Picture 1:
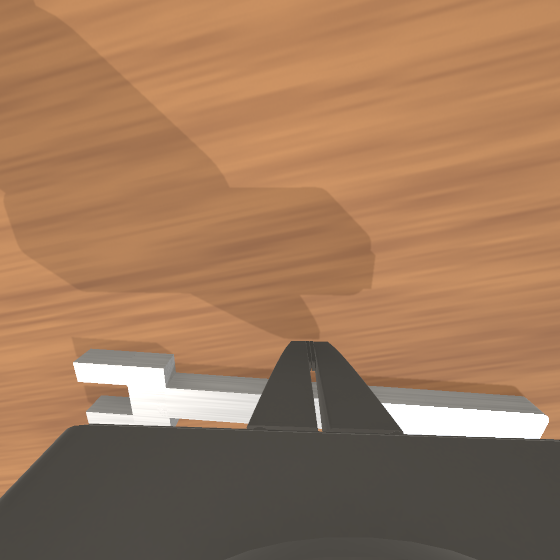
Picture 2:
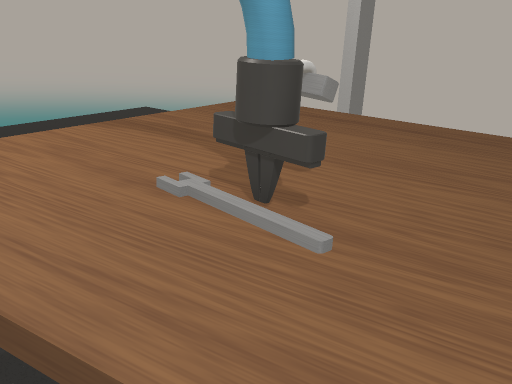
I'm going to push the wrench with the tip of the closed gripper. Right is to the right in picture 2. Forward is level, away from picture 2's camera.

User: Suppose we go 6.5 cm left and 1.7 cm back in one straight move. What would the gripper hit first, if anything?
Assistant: The wrench
